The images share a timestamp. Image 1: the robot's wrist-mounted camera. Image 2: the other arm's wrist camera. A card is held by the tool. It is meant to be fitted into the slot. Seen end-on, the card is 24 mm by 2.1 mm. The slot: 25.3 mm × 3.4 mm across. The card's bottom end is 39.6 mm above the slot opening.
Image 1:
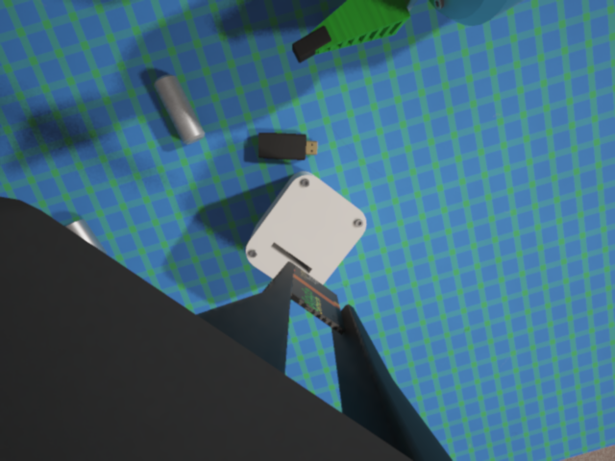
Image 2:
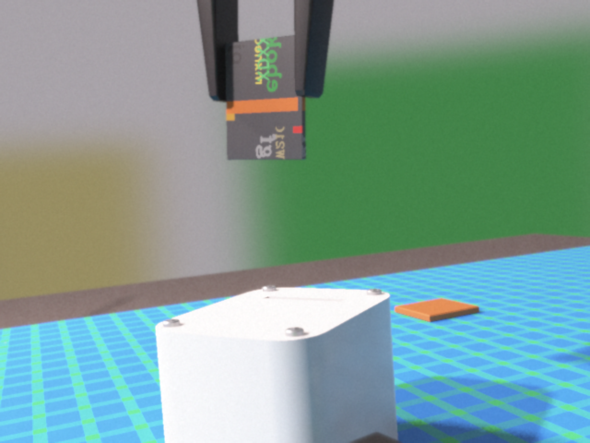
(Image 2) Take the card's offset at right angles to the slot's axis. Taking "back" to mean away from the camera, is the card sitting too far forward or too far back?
too far forward
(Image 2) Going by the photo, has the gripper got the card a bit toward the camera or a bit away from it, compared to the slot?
A bit toward the camera, 3 mm.
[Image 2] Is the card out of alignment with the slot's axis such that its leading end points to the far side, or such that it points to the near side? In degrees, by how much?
2 degrees to the far side
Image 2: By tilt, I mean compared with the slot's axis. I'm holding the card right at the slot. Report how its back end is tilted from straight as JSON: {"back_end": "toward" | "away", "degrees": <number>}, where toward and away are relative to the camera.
{"back_end": "toward", "degrees": 2}
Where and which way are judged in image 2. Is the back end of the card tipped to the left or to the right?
right
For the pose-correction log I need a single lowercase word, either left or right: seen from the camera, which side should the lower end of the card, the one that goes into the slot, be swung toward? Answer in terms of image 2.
right
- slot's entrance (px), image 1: (291, 258)
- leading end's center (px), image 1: (312, 280)
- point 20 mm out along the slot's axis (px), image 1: (292, 270)
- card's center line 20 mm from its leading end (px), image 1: (313, 298)
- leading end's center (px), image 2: (265, 159)
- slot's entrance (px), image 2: (302, 298)
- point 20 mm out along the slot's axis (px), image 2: (298, 228)
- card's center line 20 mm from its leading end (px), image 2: (264, 85)
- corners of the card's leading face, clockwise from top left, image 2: (227, 159), (231, 159), (305, 159), (302, 159)
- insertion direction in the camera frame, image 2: [0.07, 1.00, 0.07]
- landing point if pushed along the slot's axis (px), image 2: (275, 303)
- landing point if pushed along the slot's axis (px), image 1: (307, 253)
